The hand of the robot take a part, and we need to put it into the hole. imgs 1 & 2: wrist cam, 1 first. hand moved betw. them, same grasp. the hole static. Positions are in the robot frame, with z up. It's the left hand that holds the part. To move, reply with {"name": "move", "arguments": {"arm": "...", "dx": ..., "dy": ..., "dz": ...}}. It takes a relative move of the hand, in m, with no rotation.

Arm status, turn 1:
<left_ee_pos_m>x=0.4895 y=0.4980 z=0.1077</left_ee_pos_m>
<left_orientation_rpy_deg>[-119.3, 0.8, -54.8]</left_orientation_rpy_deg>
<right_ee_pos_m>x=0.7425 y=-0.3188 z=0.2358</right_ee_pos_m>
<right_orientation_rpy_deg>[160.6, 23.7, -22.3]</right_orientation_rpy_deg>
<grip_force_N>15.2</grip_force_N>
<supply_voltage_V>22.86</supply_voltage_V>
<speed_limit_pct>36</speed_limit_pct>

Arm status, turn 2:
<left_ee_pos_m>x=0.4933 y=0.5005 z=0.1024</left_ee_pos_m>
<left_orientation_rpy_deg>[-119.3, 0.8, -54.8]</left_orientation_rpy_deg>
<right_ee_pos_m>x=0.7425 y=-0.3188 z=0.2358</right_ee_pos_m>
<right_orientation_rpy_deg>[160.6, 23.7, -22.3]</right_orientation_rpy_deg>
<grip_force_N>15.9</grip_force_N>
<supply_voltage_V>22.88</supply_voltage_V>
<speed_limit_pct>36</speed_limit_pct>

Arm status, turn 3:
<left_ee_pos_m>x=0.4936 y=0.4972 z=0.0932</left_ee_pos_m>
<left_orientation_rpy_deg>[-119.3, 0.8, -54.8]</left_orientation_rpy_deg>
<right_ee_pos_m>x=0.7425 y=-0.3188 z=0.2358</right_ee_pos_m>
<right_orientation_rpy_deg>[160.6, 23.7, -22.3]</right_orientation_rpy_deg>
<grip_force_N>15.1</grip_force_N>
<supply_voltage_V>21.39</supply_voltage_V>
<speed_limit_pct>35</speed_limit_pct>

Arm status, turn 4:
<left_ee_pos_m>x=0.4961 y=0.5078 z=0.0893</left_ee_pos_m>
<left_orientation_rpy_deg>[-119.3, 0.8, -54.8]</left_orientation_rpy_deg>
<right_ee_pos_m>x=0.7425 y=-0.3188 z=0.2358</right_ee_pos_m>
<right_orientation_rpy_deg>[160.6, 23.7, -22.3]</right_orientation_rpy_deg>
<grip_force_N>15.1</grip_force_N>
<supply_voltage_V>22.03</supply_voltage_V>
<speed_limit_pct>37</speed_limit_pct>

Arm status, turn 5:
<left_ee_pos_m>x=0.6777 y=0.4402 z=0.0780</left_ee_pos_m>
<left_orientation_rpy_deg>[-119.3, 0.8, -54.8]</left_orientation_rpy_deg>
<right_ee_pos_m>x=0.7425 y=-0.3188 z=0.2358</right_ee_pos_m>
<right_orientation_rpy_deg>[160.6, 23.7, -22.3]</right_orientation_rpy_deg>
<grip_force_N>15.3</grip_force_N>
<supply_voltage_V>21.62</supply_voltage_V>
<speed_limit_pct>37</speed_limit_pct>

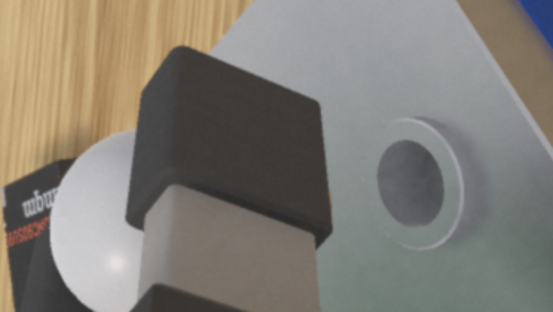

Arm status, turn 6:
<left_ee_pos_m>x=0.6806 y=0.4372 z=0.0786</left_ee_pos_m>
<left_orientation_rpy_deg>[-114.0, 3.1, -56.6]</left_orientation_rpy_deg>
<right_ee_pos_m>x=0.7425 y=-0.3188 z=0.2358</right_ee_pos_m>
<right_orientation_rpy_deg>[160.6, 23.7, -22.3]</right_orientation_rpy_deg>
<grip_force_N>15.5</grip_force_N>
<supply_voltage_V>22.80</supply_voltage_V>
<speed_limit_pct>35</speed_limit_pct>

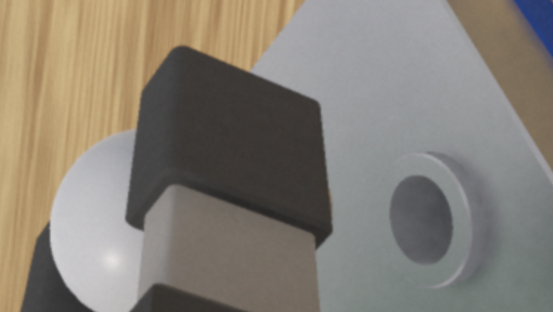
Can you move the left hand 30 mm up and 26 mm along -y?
{"name": "move", "arguments": {"arm": "left", "dx": 0.0000, "dy": -0.0260, "dz": 0.0300}}
